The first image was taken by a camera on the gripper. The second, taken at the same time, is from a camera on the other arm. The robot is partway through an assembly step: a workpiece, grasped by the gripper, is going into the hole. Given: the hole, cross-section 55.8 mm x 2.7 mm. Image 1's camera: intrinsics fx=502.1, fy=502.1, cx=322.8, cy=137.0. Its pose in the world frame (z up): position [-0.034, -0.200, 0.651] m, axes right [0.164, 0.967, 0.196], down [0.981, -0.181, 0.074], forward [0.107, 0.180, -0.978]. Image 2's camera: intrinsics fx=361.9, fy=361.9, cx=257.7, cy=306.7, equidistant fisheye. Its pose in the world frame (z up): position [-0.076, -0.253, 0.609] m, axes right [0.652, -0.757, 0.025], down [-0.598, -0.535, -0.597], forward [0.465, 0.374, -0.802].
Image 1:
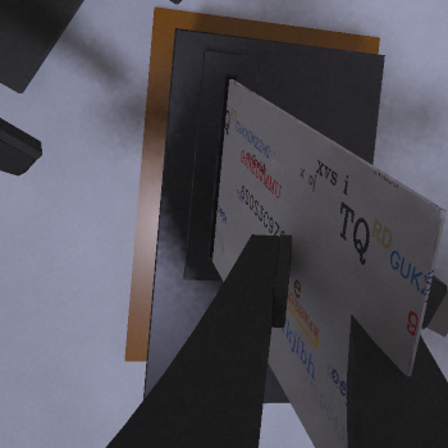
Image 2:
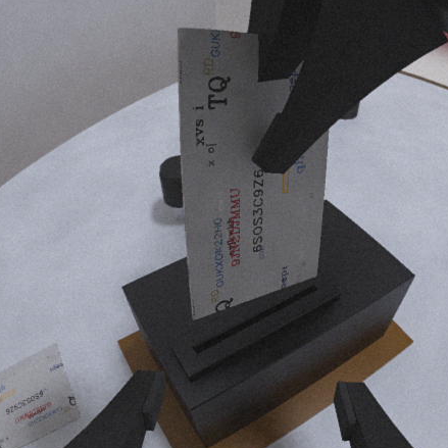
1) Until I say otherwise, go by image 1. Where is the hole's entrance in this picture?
(222, 168)

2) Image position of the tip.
(221, 174)

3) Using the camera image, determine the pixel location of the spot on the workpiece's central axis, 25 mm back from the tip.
(252, 211)

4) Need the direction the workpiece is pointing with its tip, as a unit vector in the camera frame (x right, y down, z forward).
[-0.46, -0.29, 0.84]

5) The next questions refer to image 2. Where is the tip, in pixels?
(261, 295)

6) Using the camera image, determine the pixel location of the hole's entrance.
(259, 315)

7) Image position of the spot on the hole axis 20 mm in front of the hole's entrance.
(261, 281)

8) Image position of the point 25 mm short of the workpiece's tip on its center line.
(262, 229)

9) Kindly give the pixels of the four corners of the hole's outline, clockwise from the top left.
(193, 347), (313, 284), (318, 288), (197, 352)

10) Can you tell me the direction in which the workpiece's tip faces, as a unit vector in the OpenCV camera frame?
[-0.02, 0.84, 0.54]

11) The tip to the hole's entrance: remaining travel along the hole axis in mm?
12 mm

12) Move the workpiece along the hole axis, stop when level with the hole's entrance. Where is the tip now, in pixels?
(260, 315)

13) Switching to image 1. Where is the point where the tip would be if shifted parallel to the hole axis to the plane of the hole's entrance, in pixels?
(222, 168)

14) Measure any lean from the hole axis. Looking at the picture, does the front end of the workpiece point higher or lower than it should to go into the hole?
higher

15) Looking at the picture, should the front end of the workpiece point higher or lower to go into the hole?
lower

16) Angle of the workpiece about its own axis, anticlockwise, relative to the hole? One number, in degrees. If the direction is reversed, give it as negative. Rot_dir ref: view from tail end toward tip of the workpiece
+2

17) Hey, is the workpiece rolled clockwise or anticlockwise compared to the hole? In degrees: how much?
2° anticlockwise

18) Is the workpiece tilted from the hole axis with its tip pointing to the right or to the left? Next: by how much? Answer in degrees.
16° left

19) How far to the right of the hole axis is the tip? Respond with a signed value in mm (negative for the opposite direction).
0

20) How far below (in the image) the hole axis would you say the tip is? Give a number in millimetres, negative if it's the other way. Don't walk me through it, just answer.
0
